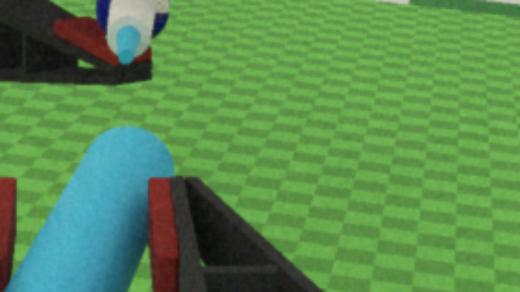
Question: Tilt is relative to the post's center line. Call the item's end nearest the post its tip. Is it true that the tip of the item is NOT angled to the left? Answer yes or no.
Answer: yes
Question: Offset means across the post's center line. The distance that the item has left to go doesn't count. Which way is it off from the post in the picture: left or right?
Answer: Right
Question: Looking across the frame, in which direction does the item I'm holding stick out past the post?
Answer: To the right.
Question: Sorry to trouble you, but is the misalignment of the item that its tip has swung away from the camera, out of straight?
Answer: No
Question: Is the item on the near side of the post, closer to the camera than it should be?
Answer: No
